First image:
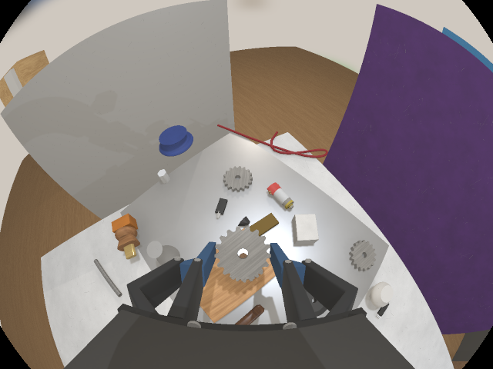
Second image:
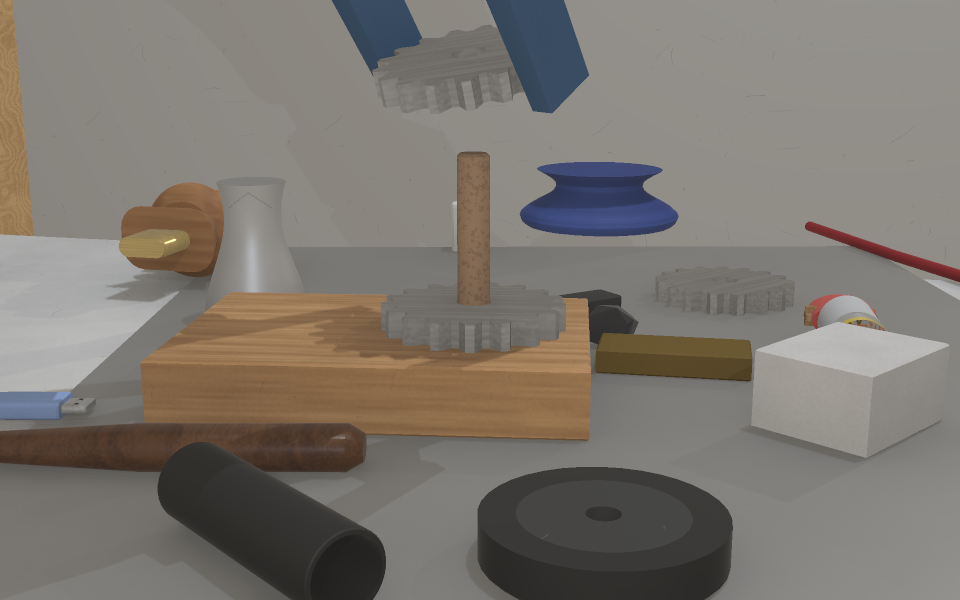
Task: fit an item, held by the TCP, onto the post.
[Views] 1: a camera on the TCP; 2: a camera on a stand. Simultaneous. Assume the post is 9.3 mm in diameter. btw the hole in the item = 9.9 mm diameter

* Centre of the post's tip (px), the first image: (243, 256)
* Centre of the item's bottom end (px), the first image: (242, 253)
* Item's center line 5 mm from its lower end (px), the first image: (242, 253)
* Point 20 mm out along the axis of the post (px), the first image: (242, 253)
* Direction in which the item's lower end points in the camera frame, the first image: [-0.04, 0.29, 0.96]
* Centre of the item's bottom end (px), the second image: (473, 79)
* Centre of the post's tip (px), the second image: (473, 152)
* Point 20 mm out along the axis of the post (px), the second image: (473, 79)
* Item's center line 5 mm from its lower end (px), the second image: (469, 61)
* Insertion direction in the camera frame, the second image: [0.00, 0.97, 0.23]
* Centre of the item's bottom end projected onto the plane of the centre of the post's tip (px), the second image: (473, 152)
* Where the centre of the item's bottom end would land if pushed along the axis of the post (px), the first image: (243, 256)
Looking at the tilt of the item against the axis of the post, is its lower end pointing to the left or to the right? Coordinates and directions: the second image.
Right
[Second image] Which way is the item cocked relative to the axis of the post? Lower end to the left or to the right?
Right
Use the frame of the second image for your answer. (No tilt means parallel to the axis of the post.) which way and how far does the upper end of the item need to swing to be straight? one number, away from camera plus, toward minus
+14°
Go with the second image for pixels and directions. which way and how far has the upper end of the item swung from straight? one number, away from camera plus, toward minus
-14°
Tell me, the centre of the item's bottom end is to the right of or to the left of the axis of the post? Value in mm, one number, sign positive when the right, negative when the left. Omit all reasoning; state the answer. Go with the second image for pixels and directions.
0.0
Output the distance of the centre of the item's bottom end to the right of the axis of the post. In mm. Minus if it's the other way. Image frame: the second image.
0.0
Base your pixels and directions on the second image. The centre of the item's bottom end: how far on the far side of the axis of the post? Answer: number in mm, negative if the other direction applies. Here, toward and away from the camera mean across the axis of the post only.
0.0
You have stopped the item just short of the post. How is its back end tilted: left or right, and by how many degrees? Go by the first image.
Right, 3°
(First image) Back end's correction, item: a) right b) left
b
